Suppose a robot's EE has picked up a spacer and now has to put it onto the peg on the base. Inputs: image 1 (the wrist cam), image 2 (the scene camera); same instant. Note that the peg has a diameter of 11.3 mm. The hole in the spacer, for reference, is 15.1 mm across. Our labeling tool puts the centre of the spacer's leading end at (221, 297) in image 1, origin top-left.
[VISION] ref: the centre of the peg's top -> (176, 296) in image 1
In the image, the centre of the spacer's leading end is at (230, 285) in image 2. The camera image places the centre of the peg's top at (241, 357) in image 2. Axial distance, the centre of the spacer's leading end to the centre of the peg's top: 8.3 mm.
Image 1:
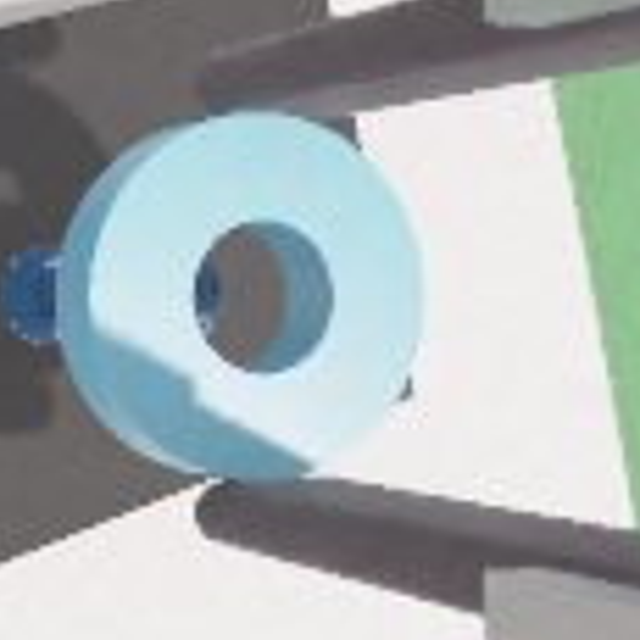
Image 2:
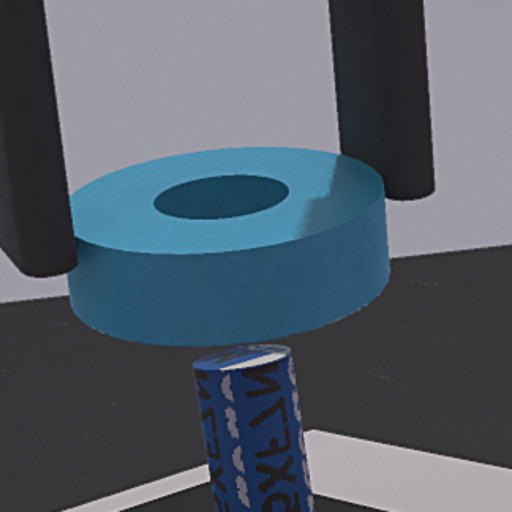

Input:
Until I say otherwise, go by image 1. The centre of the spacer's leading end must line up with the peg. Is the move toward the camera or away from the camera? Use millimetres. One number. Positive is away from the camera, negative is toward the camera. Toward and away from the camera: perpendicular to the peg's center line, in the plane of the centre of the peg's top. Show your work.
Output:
Image 1: leading end at (221, 297), peg at (176, 296)
Image 2: leading end at (230, 285), peg at (241, 357)
Let g be the gap along the axis, d the offset away from image 1's camera, and s the offset downward in image 1
s ≈ 0.0 mm
In image 1 it looks 4.6 mm out along the axis: 0.55 g + 0.84 d = 4.6
In image 2 it looks 8.1 mm out along the axis: 0.98 g + 0.2 d + 0.06 s = 8.1
Solving: g = 8.3 mm, d = 0.1 mm
Answer: -0.1
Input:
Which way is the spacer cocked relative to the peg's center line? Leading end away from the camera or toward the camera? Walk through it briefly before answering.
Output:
Leading end at (221, 297)
10 mm back along its center line: (262, 297)
If it were straight, that would be at (279, 298)
The difference has a component of 15.8 px toward the camera
At about 8.3 px/mm, that's 15.8 / 8.3 = 1.9 mm
Its rear end leans asin(1.9 / 10) = 11° that way, so its leading end points away from the camera
Answer: Away
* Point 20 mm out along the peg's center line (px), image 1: (289, 298)
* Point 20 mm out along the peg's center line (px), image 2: (214, 183)
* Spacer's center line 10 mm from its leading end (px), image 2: (221, 201)
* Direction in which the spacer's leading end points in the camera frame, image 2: [0.09, 0.93, 0.37]
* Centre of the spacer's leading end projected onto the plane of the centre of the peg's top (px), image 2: (241, 357)
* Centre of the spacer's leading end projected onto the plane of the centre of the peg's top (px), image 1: (176, 296)
